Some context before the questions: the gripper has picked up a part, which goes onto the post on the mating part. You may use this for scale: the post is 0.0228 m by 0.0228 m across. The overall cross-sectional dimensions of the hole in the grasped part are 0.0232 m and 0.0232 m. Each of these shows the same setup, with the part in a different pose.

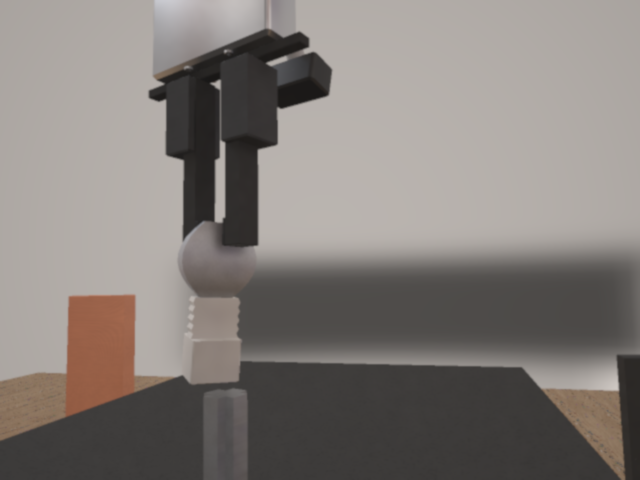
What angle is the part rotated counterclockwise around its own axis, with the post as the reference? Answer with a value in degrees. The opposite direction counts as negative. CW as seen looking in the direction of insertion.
-29
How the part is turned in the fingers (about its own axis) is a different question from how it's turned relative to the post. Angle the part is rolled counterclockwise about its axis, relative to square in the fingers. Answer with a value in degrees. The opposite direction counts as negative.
-29
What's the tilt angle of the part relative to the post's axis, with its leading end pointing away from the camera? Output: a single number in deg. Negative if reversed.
4

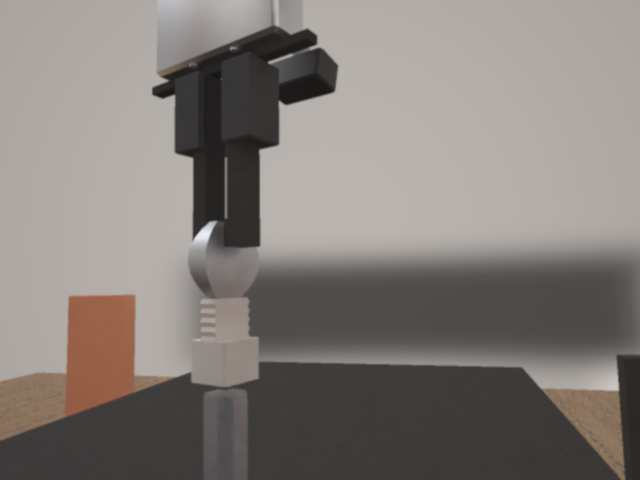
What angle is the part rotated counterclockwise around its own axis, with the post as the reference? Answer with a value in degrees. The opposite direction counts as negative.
0
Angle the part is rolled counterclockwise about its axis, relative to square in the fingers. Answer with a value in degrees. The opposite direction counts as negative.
0
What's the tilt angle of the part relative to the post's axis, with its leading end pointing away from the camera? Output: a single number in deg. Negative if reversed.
0
